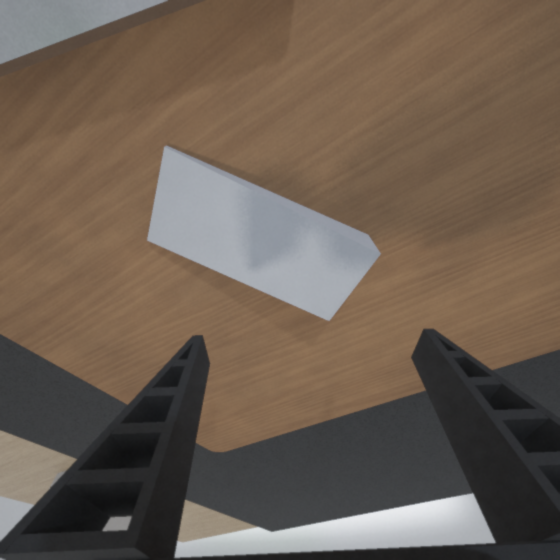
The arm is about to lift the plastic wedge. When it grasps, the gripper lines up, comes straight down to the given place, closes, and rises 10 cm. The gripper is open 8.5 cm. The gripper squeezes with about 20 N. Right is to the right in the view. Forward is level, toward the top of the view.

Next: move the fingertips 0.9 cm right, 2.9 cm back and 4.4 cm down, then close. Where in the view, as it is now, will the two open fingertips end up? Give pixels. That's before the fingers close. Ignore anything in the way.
[243, 322] and [384, 318]

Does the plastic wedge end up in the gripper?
No

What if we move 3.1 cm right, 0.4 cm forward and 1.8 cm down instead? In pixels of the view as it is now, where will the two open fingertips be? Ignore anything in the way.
[282, 310] and [469, 305]
